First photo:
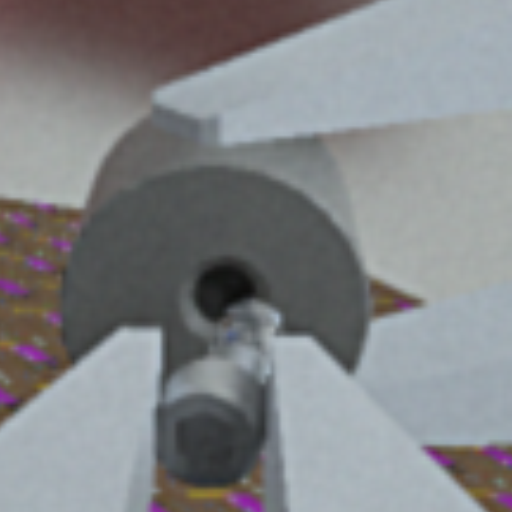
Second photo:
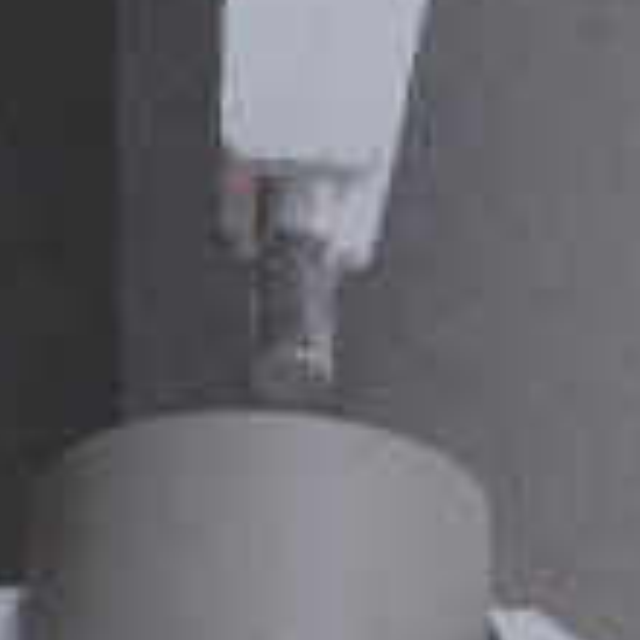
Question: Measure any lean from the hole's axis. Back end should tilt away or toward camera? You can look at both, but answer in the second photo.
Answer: toward
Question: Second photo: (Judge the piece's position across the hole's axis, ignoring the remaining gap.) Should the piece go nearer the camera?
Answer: No
